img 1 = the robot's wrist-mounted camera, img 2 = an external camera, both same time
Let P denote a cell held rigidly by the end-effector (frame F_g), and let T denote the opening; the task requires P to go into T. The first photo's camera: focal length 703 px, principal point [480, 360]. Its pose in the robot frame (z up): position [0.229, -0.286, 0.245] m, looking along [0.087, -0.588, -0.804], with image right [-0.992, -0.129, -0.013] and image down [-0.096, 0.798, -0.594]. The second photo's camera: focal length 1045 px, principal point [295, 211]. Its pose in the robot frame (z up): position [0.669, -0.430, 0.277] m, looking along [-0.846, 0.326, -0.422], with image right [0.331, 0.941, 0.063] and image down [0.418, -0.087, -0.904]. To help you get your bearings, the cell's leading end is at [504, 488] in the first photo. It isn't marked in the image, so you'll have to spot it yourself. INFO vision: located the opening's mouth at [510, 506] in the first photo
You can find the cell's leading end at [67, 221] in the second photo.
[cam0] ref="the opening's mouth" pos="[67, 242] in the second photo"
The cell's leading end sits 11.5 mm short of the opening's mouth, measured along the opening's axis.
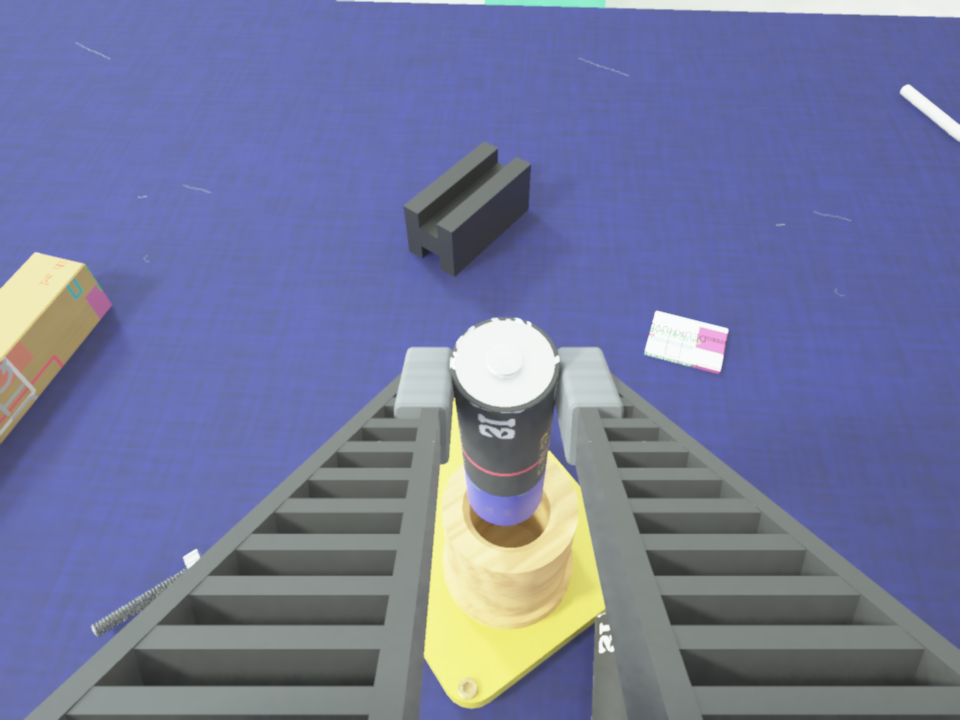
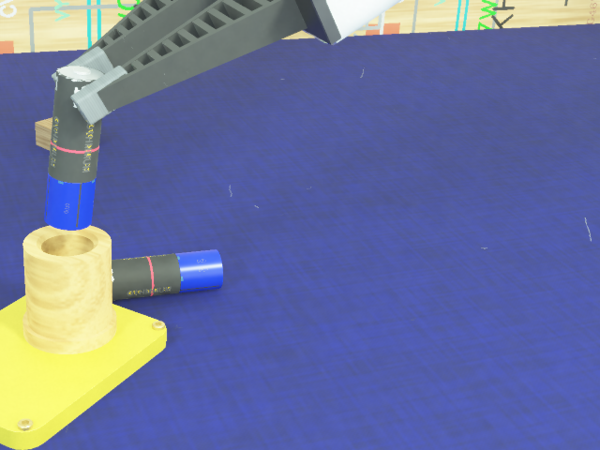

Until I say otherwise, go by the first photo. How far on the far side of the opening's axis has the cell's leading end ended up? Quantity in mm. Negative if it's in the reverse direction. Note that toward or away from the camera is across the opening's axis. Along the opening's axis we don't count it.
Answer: -0.2
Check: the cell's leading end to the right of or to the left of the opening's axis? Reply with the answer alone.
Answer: left
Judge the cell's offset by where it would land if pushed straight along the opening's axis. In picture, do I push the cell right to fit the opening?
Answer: Yes
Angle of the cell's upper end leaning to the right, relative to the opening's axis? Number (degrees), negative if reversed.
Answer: -1
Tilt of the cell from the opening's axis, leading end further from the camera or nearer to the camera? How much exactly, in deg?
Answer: further, 6 deg
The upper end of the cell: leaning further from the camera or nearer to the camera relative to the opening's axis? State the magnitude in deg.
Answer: nearer, 6 deg
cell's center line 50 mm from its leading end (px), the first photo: [504, 408]
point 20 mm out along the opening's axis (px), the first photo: [511, 474]
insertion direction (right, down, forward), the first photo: [0.01, 0.59, 0.80]
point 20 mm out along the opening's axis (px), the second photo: [66, 202]
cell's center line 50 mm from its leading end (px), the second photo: [77, 117]
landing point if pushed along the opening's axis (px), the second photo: [68, 243]
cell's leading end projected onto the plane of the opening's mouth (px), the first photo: [504, 506]
